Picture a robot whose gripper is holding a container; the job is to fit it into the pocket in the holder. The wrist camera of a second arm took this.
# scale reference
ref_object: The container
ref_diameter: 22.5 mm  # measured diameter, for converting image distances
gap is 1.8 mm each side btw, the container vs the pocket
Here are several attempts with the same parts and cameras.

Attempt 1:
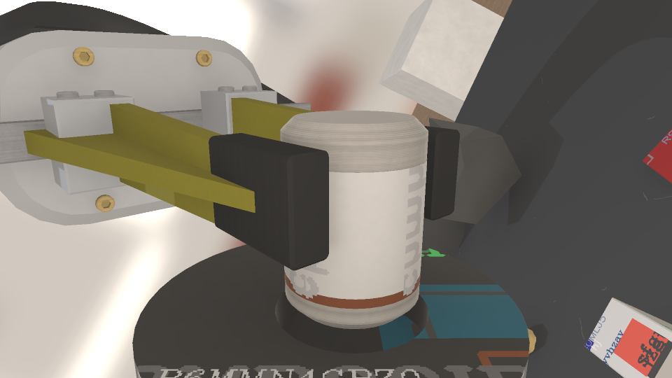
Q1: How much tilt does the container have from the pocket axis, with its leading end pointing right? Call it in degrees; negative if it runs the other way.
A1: 0
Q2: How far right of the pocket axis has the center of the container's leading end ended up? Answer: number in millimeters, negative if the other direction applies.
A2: 0.0
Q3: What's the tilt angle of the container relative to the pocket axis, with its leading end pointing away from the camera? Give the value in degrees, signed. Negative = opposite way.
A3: 0
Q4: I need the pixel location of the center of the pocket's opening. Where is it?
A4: [351, 305]
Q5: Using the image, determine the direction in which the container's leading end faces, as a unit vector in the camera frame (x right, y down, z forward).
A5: [0.00, 0.96, 0.27]

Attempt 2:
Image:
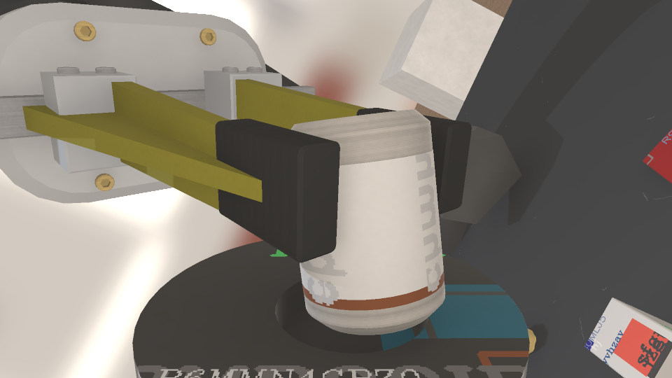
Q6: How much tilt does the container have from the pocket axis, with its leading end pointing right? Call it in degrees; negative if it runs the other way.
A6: 7
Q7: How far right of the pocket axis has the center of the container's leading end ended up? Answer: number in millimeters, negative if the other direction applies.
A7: 4.0
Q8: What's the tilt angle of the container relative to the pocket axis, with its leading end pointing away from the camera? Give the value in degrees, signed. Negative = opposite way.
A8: -7
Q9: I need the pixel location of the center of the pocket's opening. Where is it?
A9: [351, 305]
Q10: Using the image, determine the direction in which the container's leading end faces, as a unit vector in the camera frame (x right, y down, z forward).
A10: [0.12, 0.98, 0.14]

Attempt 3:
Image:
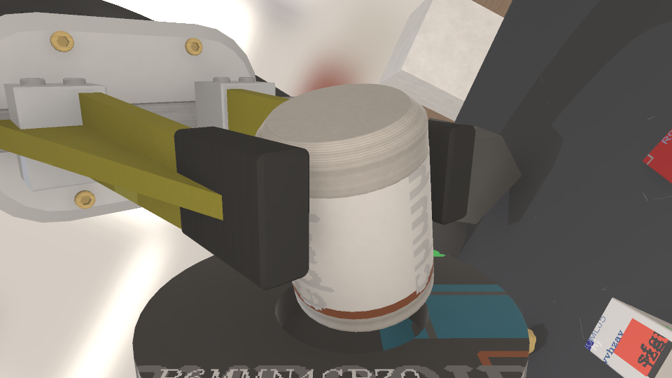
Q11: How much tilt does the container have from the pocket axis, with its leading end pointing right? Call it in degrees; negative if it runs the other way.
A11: 8
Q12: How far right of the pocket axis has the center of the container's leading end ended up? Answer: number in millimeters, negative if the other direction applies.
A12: 2.1
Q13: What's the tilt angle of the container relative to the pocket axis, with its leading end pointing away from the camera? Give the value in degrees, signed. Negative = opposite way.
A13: 17
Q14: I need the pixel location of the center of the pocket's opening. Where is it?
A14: [351, 305]
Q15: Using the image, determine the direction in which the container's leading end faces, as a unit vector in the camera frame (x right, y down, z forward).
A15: [0.15, 0.84, 0.52]

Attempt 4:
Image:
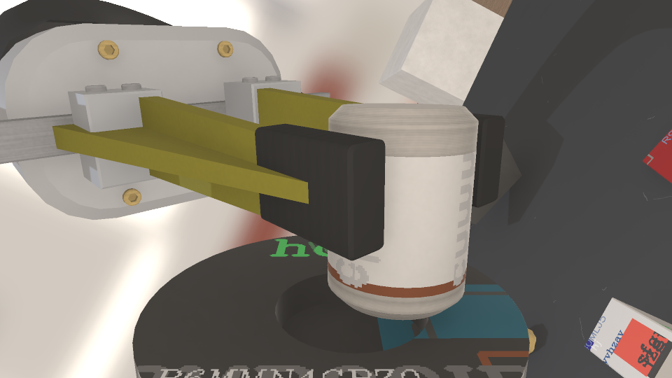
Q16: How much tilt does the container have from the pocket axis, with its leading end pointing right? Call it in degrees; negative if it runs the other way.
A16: 0
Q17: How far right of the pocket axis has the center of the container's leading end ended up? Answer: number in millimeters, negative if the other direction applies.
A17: 7.2
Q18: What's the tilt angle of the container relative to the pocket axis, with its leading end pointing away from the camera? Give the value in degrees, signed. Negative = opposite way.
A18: -2
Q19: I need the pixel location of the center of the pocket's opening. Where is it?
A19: [351, 305]
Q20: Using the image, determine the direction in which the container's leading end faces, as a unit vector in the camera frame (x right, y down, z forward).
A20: [-0.01, 0.97, 0.23]

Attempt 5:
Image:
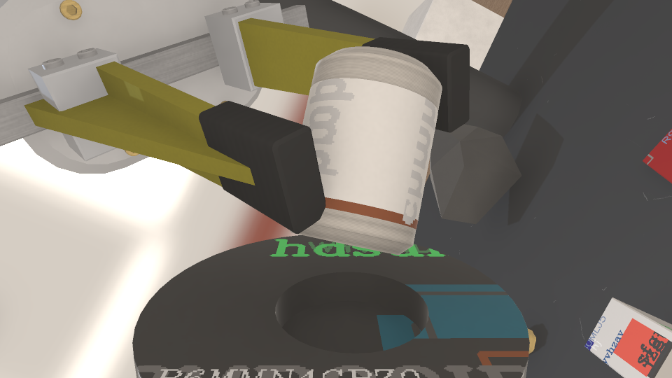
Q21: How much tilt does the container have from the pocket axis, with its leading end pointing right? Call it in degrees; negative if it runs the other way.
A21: -11
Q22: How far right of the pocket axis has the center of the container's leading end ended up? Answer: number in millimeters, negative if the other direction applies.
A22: -1.3
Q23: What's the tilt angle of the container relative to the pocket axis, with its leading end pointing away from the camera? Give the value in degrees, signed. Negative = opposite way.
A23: -22
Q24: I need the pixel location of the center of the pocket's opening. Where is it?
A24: [351, 305]
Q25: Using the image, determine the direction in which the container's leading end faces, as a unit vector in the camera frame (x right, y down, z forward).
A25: [-0.20, 0.97, -0.11]

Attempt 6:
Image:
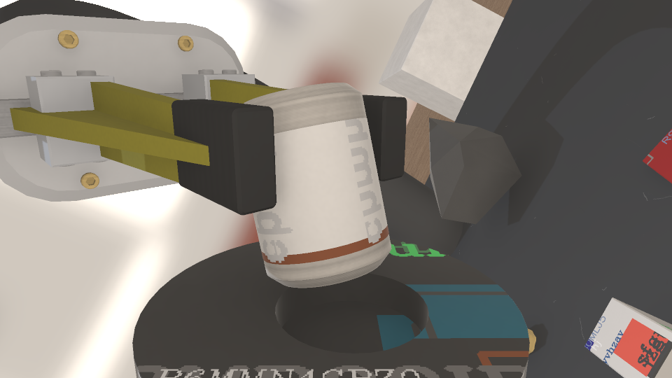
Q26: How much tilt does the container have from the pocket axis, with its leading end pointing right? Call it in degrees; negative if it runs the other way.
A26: 12
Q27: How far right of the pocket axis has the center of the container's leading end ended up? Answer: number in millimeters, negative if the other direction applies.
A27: -3.6
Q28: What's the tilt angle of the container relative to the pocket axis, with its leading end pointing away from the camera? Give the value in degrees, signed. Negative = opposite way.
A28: -10
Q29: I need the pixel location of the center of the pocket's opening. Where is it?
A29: [351, 305]
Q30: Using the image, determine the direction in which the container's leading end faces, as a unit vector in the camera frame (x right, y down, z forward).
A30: [0.20, 0.98, 0.09]

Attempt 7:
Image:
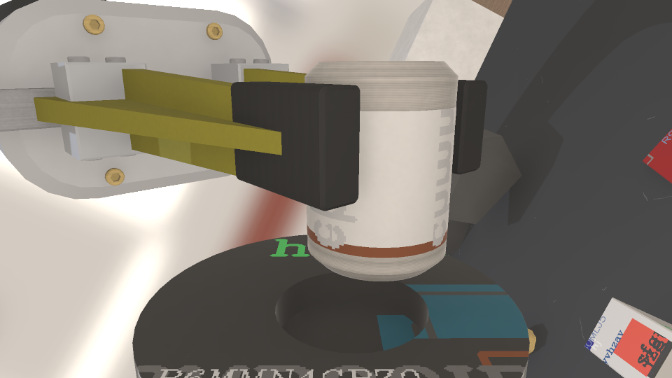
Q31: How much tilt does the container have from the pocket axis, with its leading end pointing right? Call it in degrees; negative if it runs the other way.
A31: 0
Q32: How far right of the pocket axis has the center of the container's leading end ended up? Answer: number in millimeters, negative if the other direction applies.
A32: 3.9
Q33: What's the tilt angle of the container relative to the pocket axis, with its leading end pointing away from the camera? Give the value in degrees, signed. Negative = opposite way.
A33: 0
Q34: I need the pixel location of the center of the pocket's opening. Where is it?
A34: [351, 305]
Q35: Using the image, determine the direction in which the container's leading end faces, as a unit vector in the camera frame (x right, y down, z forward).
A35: [0.00, 0.96, 0.26]

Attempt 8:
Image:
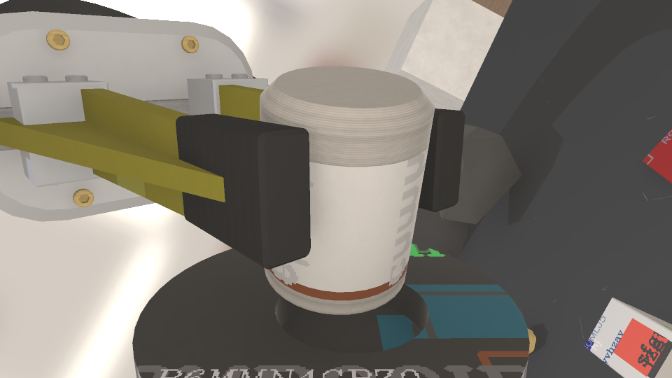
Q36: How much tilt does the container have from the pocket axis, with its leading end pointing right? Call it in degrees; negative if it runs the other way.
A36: -3
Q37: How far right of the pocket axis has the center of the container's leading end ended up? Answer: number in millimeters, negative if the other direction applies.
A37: -2.9
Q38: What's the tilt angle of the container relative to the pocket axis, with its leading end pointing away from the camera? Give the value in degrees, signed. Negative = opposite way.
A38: 14
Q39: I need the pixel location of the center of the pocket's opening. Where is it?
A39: [351, 305]
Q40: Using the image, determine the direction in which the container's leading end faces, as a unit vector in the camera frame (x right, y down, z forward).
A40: [-0.05, 0.87, 0.49]
